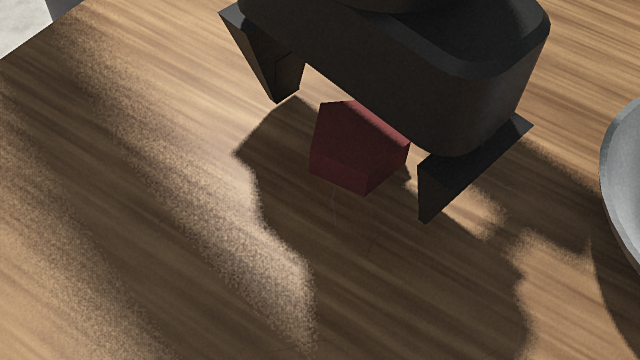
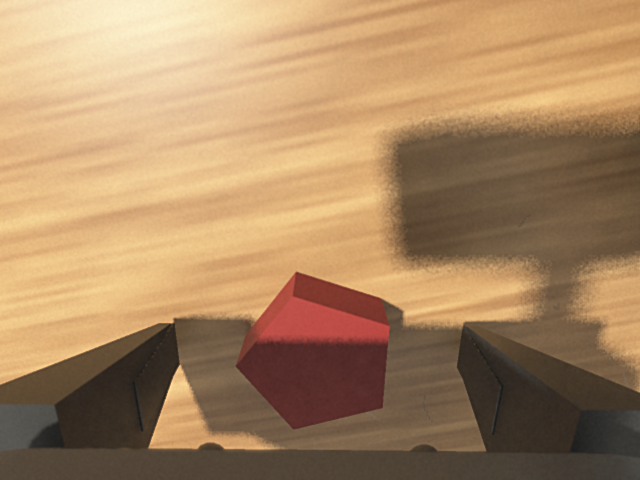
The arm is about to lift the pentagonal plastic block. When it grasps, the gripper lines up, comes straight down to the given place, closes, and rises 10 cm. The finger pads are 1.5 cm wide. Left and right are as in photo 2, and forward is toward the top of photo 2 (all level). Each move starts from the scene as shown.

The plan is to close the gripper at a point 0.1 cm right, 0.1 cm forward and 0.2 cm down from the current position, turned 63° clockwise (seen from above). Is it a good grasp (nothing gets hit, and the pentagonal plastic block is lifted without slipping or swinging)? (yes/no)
yes

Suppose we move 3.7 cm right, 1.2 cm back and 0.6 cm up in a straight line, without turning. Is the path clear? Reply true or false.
false

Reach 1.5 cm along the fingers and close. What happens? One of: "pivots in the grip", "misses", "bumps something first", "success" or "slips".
bumps something first
